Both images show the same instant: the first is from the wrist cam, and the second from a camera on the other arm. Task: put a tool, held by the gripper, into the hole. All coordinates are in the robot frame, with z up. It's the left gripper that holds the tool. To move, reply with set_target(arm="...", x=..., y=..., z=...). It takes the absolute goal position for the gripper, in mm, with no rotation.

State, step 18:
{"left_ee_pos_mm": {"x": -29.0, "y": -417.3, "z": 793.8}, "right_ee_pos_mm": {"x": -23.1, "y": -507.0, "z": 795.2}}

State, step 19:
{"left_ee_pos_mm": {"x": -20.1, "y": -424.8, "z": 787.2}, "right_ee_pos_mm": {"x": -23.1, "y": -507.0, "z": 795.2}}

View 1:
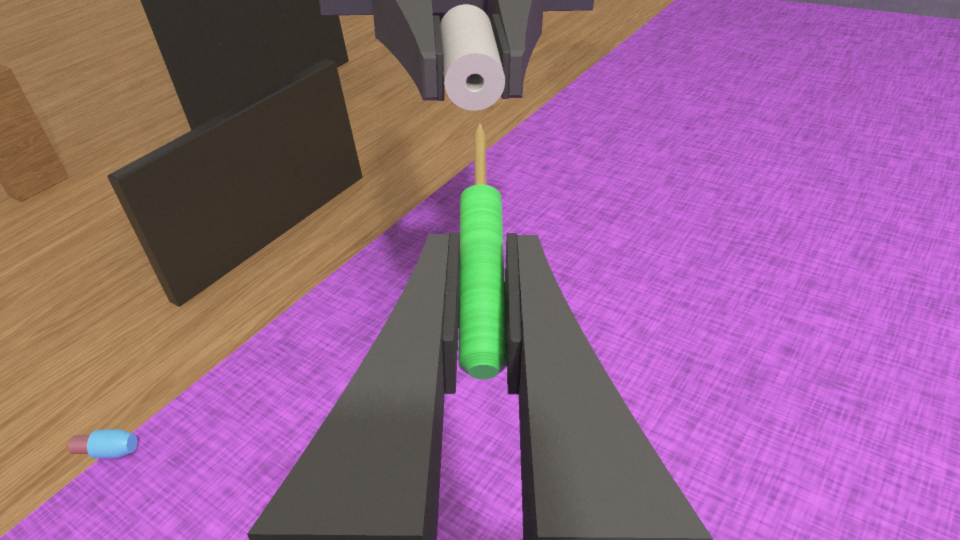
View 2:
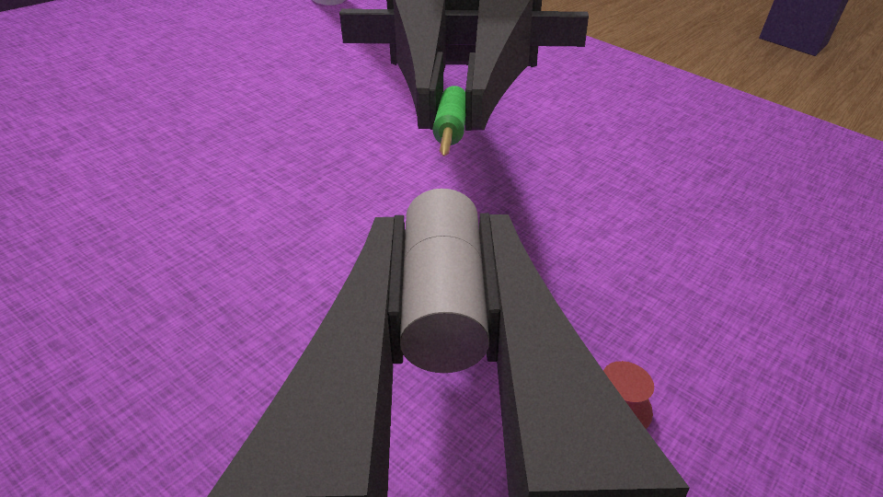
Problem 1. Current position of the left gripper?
{"x": -20.1, "y": -424.8, "z": 787.2}
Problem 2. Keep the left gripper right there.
set_target(arm="left", x=-20.1, y=-424.8, z=787.2)
